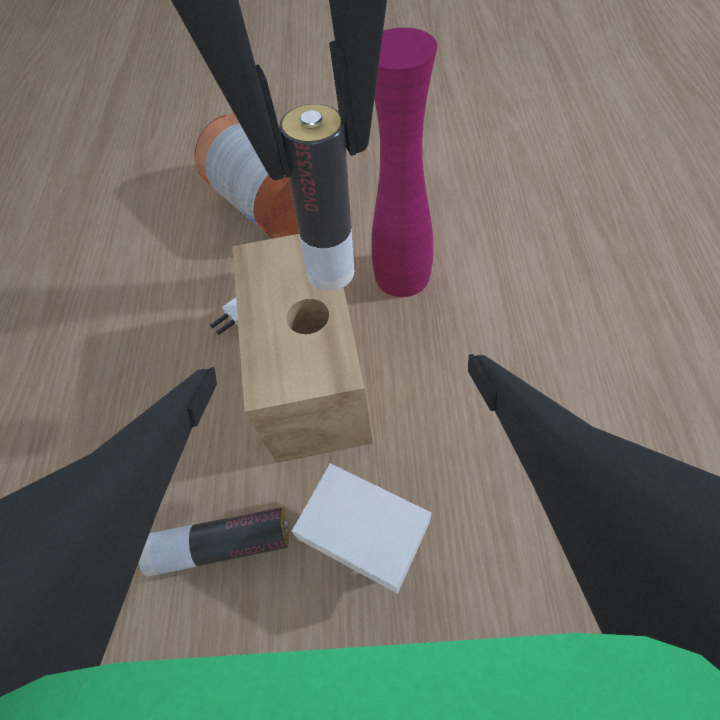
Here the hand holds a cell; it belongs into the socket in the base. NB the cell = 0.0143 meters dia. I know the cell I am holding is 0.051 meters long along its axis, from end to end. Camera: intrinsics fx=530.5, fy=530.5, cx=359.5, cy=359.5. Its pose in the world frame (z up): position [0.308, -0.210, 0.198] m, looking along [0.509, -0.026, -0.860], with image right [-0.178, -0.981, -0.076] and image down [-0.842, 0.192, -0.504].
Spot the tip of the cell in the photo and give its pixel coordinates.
(330, 272)

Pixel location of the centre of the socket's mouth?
(307, 316)

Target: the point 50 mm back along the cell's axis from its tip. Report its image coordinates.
(311, 122)

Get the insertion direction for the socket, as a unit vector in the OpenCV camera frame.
[0.08, 0.50, 0.86]

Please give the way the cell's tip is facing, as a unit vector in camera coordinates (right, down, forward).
[0.04, 0.52, 0.85]

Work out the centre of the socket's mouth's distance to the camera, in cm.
18.6 cm

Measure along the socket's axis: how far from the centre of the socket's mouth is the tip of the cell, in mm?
27 mm

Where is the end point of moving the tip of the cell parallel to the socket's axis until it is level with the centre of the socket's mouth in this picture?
(340, 323)

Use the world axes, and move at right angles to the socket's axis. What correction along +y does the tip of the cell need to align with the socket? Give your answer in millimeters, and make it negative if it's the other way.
11

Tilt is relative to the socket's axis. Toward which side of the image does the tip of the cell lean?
Left

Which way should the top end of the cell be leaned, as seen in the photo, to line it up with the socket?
Left

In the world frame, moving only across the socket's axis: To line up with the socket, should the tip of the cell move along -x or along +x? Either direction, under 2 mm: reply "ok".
+x

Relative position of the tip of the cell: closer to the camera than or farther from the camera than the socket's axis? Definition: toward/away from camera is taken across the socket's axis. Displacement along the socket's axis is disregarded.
closer

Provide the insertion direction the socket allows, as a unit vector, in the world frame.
[0.00, 0.00, -1.00]

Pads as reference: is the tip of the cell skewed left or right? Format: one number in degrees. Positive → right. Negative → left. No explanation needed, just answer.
-4

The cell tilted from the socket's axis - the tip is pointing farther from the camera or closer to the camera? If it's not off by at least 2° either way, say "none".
none

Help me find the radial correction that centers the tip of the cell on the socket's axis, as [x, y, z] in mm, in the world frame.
[5.5, 10.6, 0.0]

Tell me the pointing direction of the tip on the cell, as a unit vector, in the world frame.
[-0.01, 0.04, -1.00]
